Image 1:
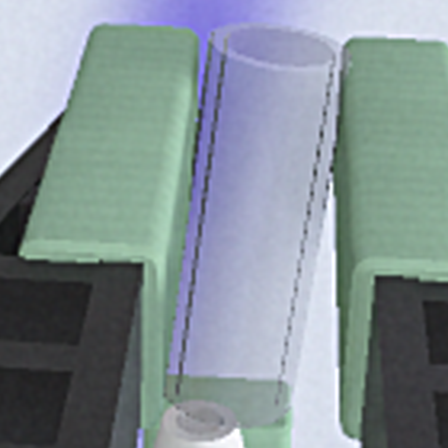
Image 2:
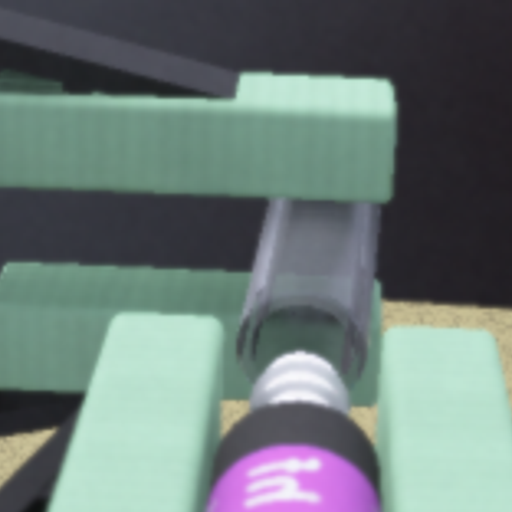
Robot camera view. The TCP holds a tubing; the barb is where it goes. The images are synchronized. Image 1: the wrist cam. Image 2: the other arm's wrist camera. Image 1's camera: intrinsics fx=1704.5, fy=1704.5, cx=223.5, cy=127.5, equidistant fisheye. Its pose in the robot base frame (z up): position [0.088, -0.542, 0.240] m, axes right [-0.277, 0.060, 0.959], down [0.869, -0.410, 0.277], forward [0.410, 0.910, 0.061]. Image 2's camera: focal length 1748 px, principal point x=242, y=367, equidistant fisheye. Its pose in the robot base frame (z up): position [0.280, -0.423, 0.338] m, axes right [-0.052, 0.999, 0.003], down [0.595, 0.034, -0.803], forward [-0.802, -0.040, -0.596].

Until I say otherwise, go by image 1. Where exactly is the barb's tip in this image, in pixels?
x=199, y=420

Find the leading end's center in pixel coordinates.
x=227, y=395

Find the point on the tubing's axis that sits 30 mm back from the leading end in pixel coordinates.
x=279, y=52

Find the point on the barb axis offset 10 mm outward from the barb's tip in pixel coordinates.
x=203, y=317

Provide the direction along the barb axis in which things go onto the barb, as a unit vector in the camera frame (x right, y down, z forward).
[-0.04, 0.91, 0.41]

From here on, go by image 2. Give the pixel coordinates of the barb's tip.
x=300, y=389

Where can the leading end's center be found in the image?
x=301, y=351

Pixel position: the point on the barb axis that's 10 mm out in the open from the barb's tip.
x=302, y=343

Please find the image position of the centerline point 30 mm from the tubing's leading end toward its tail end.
x=324, y=210

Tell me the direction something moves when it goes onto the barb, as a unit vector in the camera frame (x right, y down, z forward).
[-0.05, 0.38, -0.92]

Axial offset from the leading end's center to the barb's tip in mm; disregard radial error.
2.7 mm

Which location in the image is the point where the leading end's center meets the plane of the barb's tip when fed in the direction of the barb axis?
x=300, y=364

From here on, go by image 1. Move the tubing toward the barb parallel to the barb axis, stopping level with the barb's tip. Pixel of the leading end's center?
x=225, y=422

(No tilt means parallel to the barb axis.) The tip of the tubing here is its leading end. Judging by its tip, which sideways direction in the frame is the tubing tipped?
Left

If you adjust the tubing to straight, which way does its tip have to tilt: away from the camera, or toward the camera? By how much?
Away from the camera, 3 degrees
